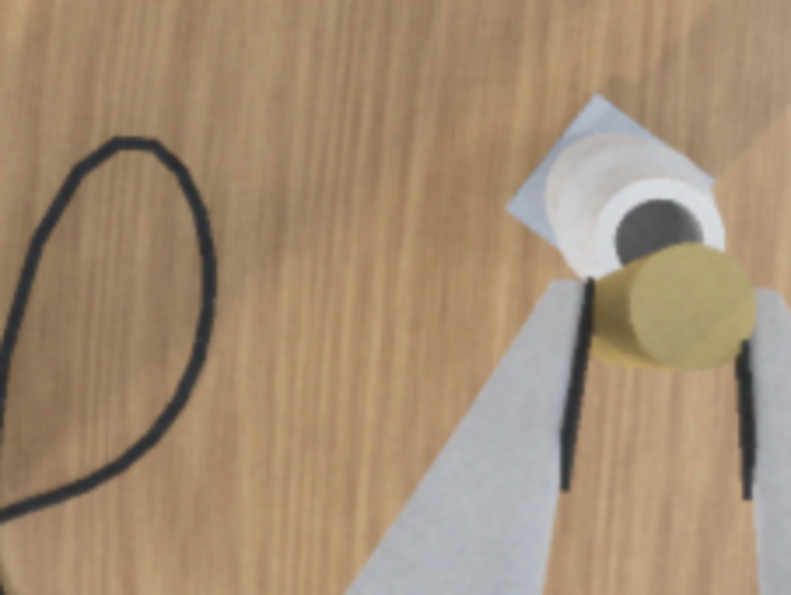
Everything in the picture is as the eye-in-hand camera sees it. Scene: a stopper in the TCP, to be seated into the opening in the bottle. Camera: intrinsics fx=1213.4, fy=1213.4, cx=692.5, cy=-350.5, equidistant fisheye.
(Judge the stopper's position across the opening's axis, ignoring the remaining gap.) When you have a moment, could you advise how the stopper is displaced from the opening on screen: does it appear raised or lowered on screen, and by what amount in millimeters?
Lowered, 5.8 mm
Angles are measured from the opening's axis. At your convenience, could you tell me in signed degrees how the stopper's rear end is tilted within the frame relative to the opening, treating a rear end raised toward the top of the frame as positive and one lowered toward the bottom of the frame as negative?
+13°
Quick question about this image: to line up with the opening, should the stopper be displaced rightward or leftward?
It should be displaced rightward.
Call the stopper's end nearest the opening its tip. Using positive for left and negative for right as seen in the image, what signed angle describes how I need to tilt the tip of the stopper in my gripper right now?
-11°
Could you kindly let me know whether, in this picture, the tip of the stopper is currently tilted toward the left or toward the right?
The tip is tilted toward the left.
